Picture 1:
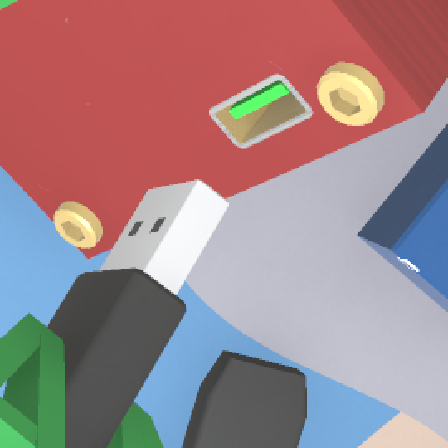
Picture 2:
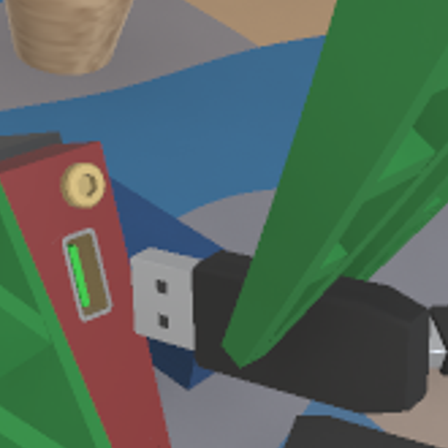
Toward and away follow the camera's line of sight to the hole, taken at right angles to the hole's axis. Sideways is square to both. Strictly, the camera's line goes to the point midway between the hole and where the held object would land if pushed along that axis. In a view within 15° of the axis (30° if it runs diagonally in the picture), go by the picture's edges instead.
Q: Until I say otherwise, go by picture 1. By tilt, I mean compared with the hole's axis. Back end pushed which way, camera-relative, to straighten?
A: Toward the camera.

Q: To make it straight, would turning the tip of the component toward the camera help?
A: No

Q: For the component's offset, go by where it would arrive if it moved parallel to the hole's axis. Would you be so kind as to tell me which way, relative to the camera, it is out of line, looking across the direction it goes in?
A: Away from the camera

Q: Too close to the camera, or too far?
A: Too far.
